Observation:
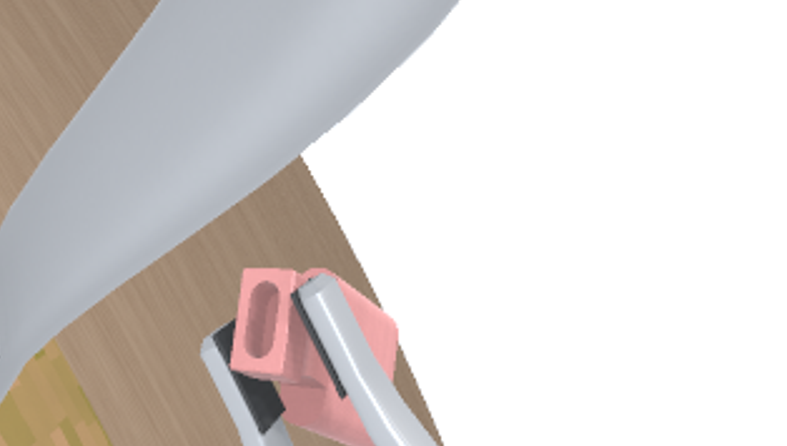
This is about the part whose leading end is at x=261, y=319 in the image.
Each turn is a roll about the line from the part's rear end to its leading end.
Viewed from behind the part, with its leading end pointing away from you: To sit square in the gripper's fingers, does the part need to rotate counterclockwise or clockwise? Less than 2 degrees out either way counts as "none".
Clockwise
